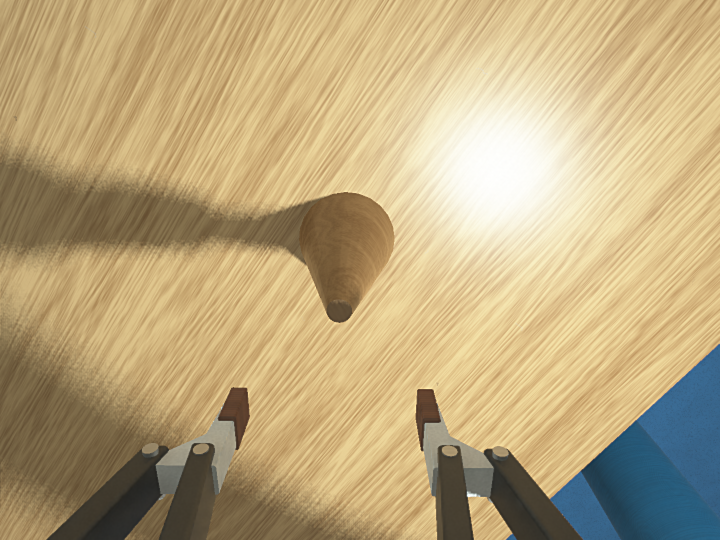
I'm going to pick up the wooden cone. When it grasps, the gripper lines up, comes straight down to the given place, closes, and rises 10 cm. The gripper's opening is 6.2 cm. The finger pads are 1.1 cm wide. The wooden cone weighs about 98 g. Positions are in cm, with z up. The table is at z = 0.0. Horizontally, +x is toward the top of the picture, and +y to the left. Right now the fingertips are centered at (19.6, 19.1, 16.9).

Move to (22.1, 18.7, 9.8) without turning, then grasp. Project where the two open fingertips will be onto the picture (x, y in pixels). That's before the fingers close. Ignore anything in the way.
(284, 273) and (410, 274)

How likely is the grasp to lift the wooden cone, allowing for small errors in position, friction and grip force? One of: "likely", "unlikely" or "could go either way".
could go either way
